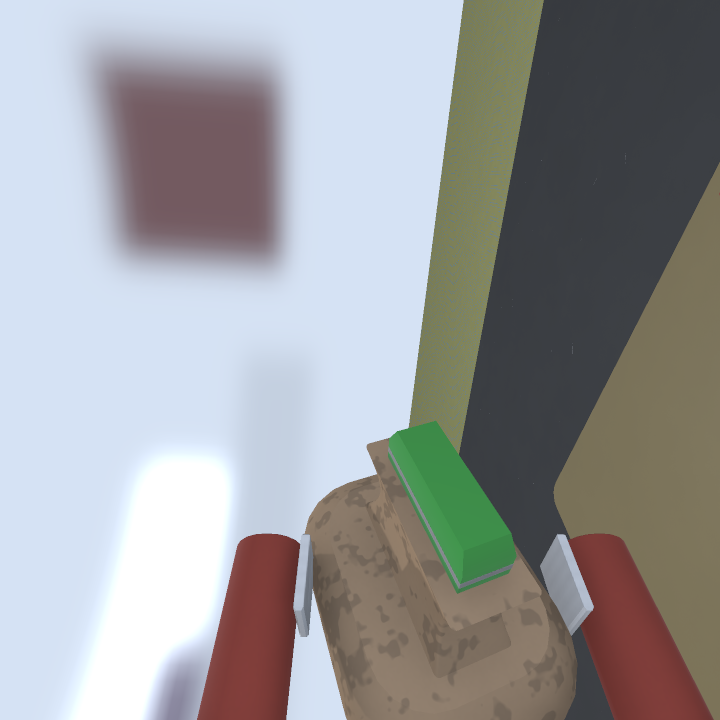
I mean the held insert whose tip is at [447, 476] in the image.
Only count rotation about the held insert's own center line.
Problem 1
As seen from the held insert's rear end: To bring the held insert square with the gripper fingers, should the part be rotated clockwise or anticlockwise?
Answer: anticlockwise

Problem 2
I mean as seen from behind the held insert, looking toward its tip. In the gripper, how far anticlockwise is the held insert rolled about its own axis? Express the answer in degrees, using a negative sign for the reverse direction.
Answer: -19
